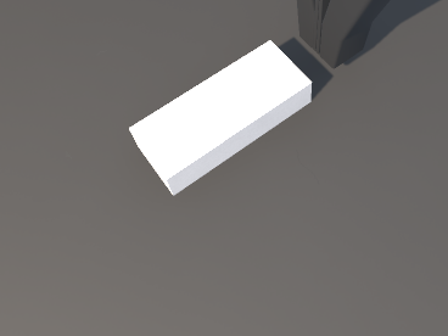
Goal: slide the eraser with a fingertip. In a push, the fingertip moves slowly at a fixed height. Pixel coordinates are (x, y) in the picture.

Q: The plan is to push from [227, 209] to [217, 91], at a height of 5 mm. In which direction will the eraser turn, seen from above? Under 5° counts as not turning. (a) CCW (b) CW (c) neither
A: b
